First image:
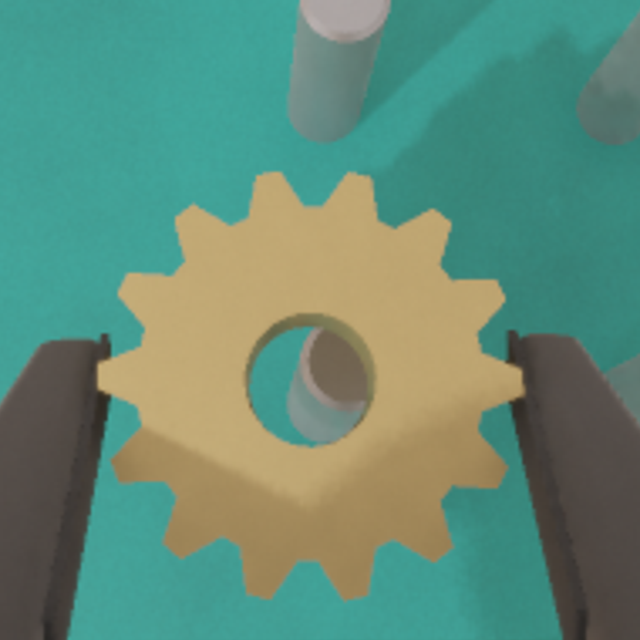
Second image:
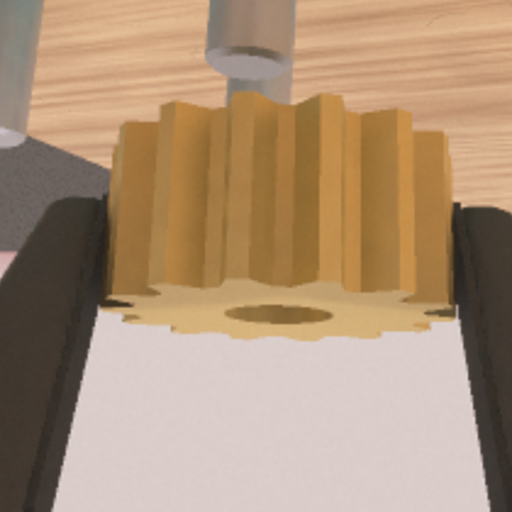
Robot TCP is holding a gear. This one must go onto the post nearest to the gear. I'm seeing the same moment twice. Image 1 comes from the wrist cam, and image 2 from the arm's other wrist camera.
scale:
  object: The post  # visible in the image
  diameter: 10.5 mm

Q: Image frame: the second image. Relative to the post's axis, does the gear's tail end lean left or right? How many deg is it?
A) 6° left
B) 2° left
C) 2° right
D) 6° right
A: C
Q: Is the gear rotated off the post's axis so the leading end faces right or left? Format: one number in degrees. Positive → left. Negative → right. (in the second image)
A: 2
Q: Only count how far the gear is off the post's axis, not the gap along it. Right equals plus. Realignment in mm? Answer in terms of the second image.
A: -4.8 mm
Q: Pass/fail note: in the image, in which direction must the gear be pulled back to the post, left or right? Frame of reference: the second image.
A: Left
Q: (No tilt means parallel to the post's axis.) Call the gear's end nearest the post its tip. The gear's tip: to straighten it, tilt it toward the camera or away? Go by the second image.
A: Toward, by 4°.
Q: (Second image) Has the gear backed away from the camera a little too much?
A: No
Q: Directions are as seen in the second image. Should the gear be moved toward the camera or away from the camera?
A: away from the camera
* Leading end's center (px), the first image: [308, 386]
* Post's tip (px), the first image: [349, 361]
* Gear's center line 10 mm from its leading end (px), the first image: [309, 382]
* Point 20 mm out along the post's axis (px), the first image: [363, 337]
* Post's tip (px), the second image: [247, 67]
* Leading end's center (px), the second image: [282, 153]
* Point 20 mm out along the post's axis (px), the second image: [235, 231]
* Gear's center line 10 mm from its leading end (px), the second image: [280, 239]
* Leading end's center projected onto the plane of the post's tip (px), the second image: [288, 59]
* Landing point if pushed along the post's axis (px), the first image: [304, 397]
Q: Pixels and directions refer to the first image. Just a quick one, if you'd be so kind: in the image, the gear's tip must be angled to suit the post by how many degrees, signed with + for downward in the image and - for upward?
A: +4°
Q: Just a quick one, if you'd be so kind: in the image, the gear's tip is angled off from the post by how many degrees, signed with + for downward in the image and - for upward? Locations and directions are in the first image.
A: -4°
